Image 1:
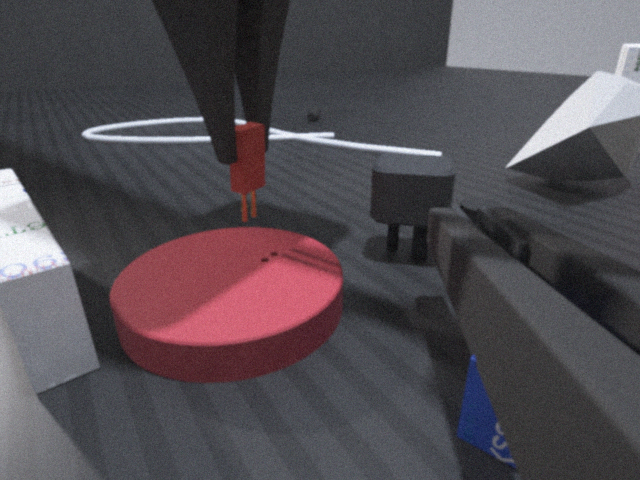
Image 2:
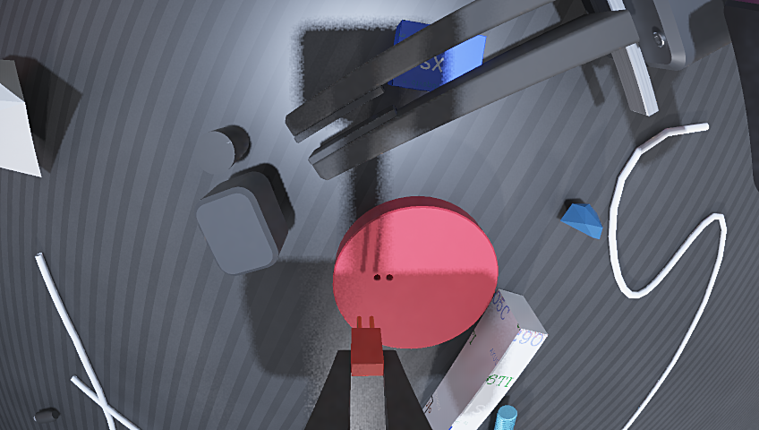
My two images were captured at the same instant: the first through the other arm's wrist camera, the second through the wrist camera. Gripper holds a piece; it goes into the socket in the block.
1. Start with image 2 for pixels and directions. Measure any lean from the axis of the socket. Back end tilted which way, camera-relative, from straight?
Toward the camera.
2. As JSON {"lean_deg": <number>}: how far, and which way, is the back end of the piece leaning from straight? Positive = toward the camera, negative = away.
{"lean_deg": 4}
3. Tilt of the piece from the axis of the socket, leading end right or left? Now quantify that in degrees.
Left, 1°
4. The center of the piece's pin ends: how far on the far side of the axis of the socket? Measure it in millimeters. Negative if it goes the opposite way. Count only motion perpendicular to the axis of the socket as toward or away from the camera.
+14.1
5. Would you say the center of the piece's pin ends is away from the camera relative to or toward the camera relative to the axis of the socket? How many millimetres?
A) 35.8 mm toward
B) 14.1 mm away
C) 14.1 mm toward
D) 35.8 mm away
B
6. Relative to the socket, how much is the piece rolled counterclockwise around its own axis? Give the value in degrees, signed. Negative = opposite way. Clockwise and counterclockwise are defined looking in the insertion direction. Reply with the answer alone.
0
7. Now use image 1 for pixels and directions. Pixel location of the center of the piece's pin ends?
(249, 218)
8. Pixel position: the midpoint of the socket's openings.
(270, 256)
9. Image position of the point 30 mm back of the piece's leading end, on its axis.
(246, 135)
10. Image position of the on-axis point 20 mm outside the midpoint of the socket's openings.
(266, 201)
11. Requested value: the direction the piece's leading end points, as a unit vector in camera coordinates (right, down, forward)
[-0.05, 0.88, 0.47]
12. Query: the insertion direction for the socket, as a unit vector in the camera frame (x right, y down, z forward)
[0.01, 0.90, 0.43]
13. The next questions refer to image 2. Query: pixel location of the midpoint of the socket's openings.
(383, 277)
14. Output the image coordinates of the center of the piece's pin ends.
(365, 317)
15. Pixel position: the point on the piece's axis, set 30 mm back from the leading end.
(367, 364)
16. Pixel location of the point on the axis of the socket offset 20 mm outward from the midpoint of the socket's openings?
(386, 305)
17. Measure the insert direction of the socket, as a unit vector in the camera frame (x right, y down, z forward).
[-0.05, -0.36, 0.93]
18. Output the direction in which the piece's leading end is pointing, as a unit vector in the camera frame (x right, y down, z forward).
[-0.06, -0.30, 0.95]
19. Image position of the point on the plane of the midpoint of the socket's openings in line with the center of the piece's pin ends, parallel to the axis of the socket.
(365, 306)
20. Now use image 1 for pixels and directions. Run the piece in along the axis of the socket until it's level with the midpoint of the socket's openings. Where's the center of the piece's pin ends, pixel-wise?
(251, 239)
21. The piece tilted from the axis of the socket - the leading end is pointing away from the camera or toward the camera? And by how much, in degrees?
Away, 3°
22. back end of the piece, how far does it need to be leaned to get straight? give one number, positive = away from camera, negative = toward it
+3°
